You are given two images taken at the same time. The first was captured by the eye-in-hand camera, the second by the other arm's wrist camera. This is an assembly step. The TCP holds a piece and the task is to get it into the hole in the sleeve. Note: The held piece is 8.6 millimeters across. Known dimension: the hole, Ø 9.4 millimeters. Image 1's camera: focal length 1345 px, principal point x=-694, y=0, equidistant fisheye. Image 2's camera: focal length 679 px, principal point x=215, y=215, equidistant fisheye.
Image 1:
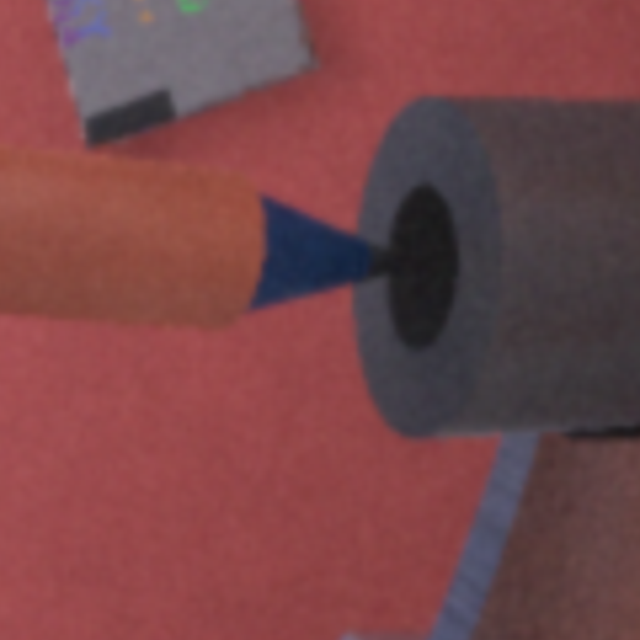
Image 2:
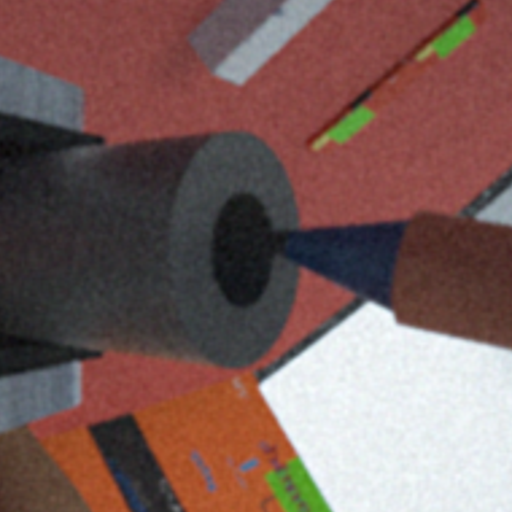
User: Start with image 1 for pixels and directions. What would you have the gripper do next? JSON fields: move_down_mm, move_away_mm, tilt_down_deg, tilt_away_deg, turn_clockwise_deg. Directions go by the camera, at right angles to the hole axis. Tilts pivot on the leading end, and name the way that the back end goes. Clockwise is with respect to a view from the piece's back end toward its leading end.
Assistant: {"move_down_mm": 0.2, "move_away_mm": -1.0, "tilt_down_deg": 3, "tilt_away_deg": 10, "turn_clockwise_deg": 0}
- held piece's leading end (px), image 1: x=397, y=263
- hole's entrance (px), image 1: x=420, y=267
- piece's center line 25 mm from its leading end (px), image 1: x=27, y=232
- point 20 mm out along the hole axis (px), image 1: x=109, y=266
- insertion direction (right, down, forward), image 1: [0.94, 0.03, -0.33]
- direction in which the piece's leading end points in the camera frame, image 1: [0.98, 0.12, -0.16]
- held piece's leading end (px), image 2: x=257, y=237
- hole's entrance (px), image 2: x=245, y=249
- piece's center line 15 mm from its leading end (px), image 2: x=440, y=274
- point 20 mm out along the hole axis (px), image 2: x=494, y=251
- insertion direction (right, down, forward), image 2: [-0.81, 0.02, 0.58]
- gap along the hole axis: 1.1 mm
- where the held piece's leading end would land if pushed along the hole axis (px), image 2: x=246, y=237
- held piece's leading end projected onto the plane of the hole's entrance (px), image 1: x=413, y=263
